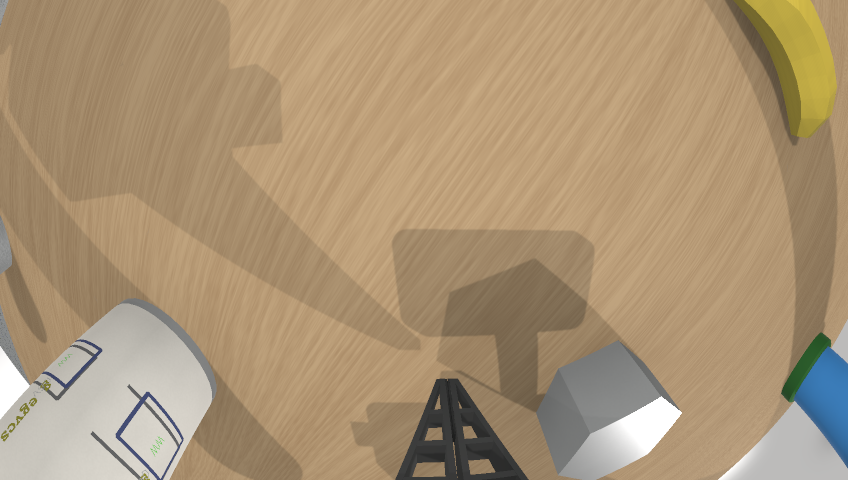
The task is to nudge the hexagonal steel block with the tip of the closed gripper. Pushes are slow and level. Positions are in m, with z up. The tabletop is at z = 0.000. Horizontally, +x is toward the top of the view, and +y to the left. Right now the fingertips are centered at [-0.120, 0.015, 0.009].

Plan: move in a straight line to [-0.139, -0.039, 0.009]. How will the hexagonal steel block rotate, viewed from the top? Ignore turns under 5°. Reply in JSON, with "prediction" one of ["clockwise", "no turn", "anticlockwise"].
{"prediction": "no turn"}
